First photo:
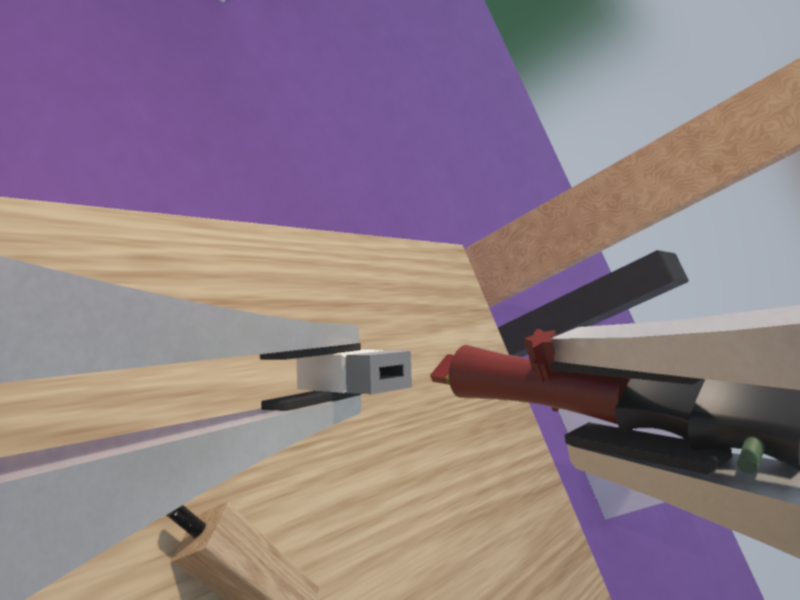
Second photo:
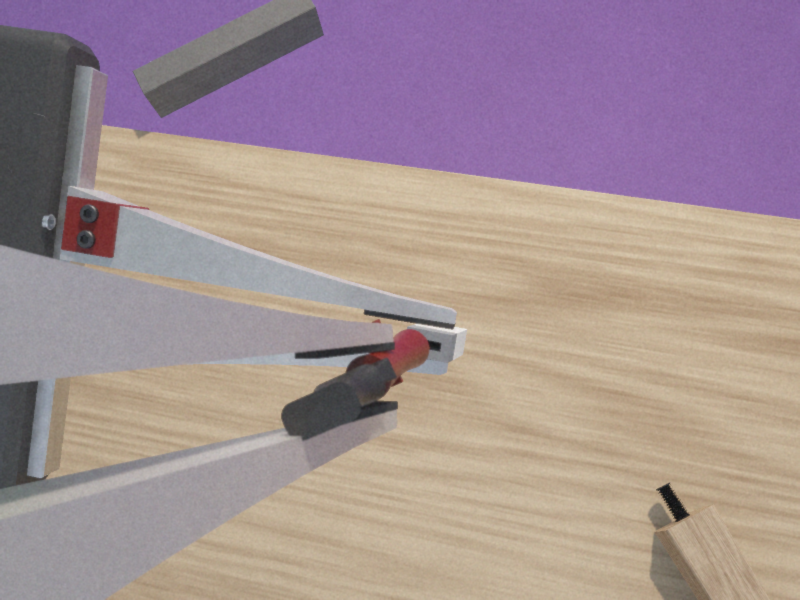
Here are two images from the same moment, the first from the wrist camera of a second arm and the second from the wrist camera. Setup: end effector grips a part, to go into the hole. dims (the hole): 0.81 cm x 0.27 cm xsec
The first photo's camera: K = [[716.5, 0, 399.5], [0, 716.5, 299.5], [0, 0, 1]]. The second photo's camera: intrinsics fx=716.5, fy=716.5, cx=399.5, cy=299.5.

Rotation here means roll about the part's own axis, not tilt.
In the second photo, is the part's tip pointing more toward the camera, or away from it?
away
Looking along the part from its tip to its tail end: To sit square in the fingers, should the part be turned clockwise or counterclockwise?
counterclockwise
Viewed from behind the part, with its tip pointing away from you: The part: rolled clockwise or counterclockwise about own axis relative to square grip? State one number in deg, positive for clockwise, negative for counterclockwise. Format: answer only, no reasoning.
-21
